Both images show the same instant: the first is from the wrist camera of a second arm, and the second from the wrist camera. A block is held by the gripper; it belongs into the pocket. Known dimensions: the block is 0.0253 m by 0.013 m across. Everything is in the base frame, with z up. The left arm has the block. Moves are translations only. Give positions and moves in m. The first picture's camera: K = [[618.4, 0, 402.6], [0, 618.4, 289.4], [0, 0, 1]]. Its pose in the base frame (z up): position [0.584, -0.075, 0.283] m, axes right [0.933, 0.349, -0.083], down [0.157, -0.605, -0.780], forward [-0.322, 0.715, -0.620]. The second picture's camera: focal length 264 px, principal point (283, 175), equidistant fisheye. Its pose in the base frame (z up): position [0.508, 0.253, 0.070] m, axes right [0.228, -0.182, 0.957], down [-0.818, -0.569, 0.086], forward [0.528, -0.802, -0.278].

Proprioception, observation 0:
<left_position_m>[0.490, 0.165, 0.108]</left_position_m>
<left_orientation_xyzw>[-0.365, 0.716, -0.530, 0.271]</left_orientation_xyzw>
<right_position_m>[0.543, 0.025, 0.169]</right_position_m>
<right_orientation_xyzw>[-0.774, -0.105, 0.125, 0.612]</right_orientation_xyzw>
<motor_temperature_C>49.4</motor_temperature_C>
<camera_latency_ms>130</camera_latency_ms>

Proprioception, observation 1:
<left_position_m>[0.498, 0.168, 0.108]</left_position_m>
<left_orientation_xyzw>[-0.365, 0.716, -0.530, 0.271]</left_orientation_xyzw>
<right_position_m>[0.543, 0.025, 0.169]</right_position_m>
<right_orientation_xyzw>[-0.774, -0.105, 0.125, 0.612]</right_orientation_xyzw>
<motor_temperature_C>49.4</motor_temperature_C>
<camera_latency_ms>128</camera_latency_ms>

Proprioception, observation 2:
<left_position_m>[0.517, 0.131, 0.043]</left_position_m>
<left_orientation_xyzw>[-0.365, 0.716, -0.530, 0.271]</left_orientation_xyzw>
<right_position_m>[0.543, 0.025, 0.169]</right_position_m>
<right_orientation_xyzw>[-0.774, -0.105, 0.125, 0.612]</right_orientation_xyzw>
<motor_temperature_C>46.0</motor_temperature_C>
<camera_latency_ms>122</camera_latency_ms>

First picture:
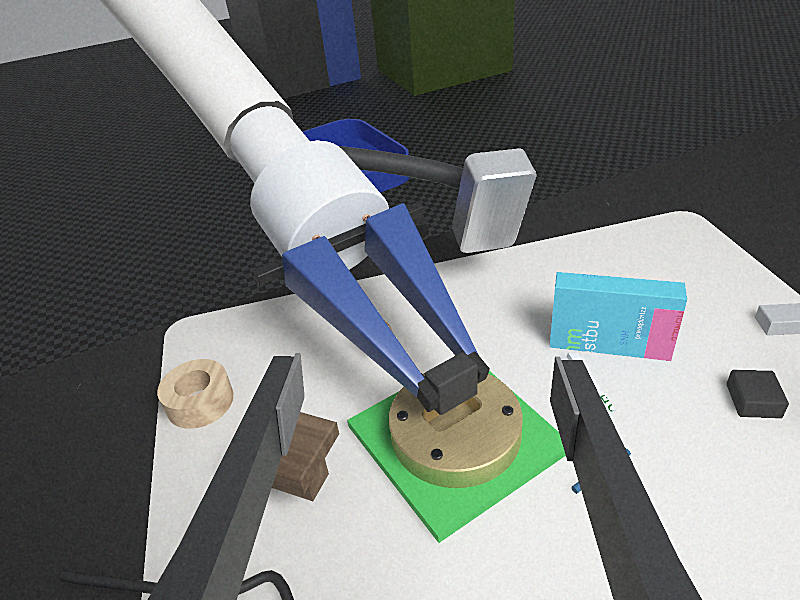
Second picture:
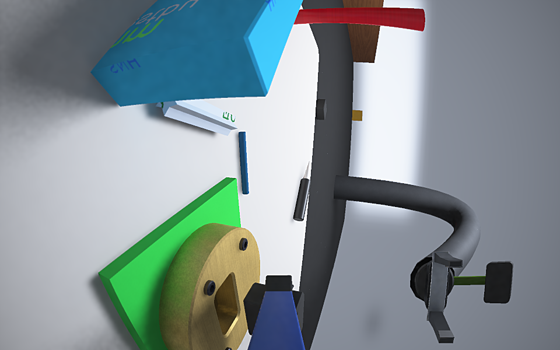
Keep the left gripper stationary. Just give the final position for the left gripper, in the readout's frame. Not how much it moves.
[0.517, 0.131, 0.043]

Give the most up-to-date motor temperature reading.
46.0 C

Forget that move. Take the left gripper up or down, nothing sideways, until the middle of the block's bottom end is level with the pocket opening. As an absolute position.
[0.517, 0.131, 0.033]
